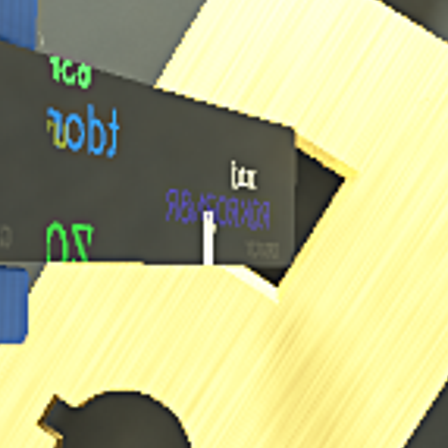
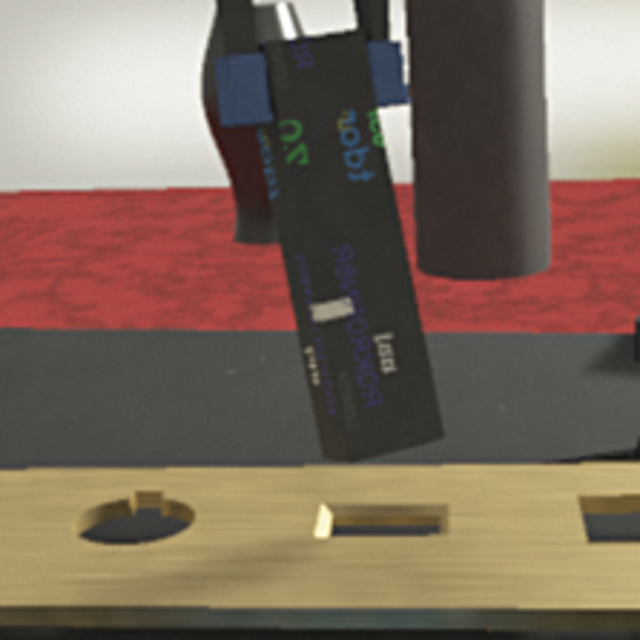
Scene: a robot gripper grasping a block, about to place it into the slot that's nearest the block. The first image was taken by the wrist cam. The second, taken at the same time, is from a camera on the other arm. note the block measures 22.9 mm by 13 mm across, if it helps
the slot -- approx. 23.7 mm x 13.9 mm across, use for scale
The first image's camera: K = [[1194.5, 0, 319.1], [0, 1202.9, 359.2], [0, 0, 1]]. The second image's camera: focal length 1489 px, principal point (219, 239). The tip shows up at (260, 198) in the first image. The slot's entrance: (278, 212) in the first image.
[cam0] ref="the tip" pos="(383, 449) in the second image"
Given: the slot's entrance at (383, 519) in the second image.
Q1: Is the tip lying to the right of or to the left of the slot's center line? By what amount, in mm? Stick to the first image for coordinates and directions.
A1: 0 mm
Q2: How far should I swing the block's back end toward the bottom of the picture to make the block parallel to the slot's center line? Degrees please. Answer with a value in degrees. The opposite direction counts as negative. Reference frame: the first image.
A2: -2
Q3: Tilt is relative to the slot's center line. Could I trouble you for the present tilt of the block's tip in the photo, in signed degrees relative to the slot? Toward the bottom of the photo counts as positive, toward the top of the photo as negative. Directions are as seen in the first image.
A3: -2°
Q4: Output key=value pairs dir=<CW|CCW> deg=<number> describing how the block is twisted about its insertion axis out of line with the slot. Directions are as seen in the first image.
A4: dir=CCW deg=31
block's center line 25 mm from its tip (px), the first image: (191, 187)
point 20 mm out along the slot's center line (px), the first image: (257, 201)
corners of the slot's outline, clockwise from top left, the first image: (281, 136), (345, 176), (275, 288), (212, 247)
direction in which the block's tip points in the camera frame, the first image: [0.37, -0.06, 0.93]
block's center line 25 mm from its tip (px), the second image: (360, 333)
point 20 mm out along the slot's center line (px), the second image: (379, 429)
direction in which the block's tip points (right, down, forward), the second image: [0.20, 0.98, -0.01]
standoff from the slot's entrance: 15 mm
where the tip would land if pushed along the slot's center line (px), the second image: (387, 517)
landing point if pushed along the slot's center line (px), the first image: (276, 207)
